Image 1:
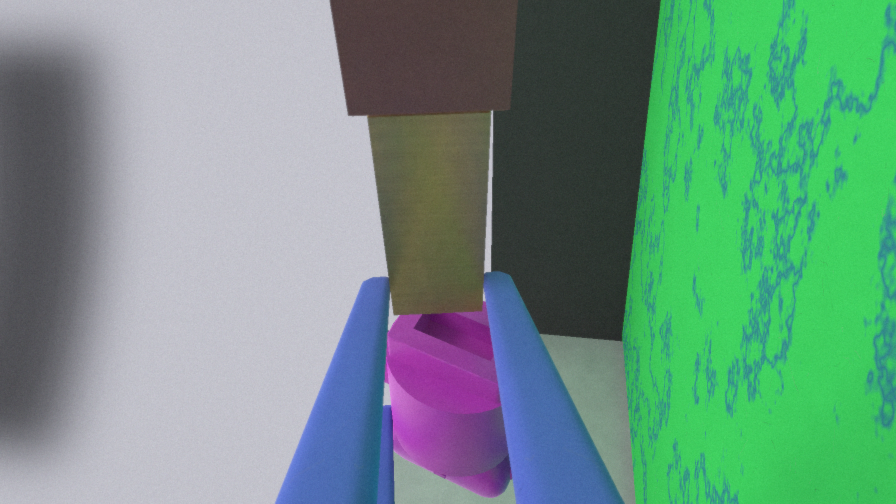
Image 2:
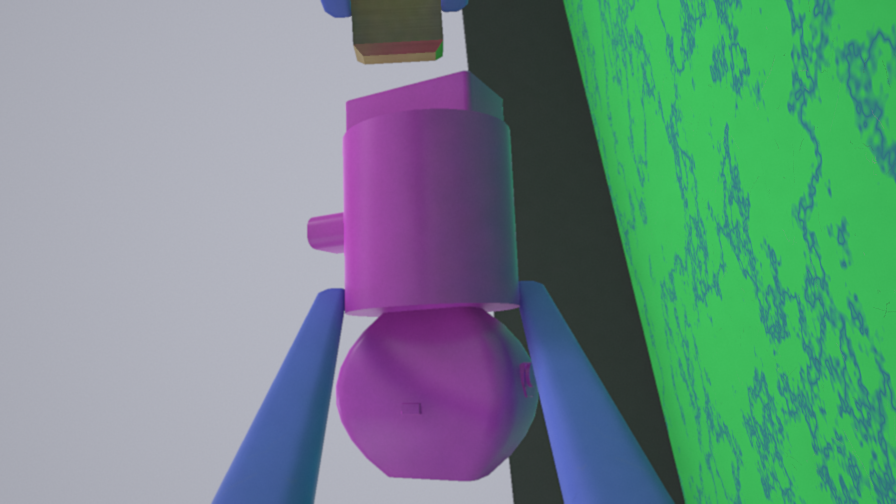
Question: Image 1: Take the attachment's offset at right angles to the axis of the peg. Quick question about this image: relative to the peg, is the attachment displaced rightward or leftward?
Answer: It's displaced rightward.

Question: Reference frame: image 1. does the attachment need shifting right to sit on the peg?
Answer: no

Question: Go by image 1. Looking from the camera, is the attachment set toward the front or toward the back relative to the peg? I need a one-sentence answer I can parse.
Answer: It is set toward the front.

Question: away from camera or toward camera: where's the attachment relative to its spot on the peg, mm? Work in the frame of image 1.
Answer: toward camera, 0.6 mm

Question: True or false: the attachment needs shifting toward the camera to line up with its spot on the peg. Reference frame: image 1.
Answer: False

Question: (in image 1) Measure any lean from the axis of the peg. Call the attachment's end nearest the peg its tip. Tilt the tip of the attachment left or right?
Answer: Left

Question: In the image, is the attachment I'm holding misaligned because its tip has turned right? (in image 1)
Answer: Yes
